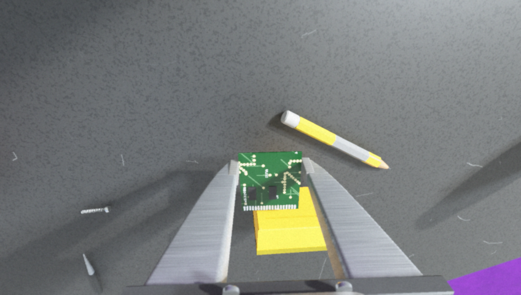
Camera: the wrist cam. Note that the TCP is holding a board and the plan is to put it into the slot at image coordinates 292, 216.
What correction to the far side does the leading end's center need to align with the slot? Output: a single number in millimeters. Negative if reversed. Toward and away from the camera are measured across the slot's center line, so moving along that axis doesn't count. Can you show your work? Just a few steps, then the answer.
Leading end at (270, 209), slot at (292, 216)
Gap along the axis ≈ 8.5 mm
Pushed straight in, it lands at (269, 217)
Its miss has a component of 4.8 px to the near side
Scale that way ≈ 1.01 px/mm
Offset = 4.8 / 1.01 = 4.8 mm
Answer: 4.8

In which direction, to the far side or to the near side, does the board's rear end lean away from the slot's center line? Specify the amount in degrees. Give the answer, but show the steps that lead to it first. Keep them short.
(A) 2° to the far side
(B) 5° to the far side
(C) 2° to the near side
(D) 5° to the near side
If it were straight, the board would be seen about 45° from end-on
It's seen about 50° from end-on
Its rear end leans 50 - 45 = 5° to the far side, so its leading end points to the near side
Answer: B

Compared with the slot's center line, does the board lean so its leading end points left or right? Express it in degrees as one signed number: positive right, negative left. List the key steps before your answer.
Leading end at (270, 209)
30 mm back along its center line: (270, 173)
If it were straight, that would be at (273, 176)
The difference has a component of 3.6 px left
At about 1.51 px/mm, that's 3.6 / 1.51 = 2.4 mm
Its rear end leans asin(2.4 / 30) = 5° that way, so its leading end points right
Answer: 5

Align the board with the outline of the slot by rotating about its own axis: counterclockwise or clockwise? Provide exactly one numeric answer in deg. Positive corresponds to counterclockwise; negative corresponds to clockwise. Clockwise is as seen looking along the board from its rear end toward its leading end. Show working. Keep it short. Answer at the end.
Across its leading end, its midline runs from (242, 210) to (298, 208)
Matched to the slot, that would run from (242, 211) to (297, 206)
So it's rolled about 5° clockwise
Answer: 5

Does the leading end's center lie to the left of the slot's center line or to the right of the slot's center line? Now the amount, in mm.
Left, 17.1 mm
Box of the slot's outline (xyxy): [265, 214, 320, 219]
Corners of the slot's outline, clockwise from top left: (265, 216), (319, 214), (320, 216), (265, 219)
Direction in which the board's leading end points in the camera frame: [0.02, 0.91, 0.42]
